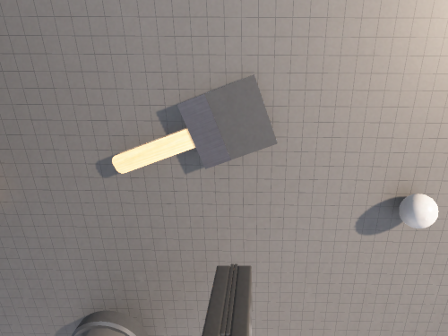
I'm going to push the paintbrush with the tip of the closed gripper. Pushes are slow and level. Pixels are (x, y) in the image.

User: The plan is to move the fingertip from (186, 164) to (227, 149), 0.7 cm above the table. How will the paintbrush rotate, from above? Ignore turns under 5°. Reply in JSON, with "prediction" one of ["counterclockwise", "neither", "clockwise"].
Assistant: {"prediction": "counterclockwise"}
